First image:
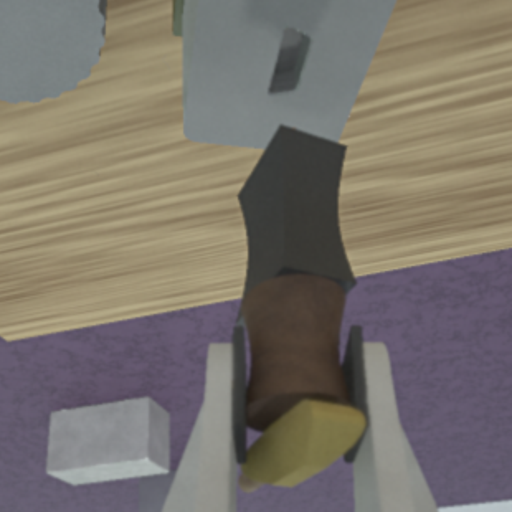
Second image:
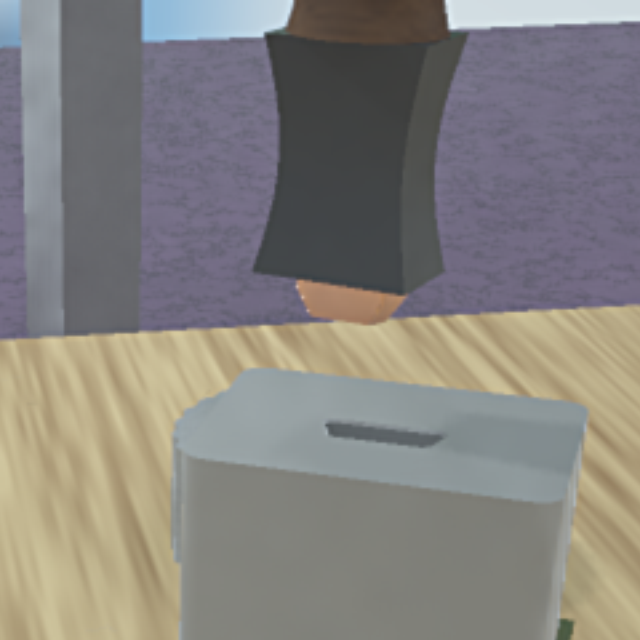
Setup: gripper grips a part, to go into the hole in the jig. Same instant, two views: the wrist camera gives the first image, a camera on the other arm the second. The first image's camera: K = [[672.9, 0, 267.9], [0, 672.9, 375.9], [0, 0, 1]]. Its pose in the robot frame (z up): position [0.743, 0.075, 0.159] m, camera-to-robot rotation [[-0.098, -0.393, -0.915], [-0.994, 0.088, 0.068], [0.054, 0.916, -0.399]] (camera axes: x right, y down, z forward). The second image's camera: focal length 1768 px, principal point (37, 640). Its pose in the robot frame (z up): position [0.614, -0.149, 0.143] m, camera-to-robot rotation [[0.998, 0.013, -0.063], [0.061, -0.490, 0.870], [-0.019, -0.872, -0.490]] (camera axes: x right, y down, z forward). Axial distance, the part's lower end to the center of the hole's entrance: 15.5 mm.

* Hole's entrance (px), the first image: (290, 64)
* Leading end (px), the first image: (288, 147)
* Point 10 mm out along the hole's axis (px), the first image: (293, 102)
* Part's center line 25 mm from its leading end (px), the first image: (291, 253)
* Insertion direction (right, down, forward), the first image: [-0.05, -0.92, 0.40]
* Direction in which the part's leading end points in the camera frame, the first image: [-0.01, -0.91, 0.41]
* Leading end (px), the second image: (344, 318)
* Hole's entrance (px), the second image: (381, 433)
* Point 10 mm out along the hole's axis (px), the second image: (387, 362)
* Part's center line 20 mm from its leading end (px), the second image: (356, 163)
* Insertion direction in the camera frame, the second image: [0.02, 0.87, 0.49]
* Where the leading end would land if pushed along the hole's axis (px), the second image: (337, 428)
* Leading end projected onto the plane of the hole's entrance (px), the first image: (284, 88)
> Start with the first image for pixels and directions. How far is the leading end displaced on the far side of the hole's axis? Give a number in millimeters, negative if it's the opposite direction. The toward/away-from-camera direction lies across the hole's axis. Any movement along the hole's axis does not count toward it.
5.8
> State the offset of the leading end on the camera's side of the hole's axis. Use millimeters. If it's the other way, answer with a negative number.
-5.8
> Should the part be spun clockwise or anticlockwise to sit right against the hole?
anticlockwise
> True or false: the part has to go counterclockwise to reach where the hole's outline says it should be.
True.
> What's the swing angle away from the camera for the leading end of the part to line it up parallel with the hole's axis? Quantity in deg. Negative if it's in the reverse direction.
-1
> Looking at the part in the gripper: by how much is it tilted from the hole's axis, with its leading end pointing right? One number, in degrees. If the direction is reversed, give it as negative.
3
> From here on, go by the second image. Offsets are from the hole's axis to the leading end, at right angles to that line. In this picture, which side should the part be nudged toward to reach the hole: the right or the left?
It should be nudged toward the right.
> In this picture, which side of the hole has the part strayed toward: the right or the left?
It has strayed toward the left.
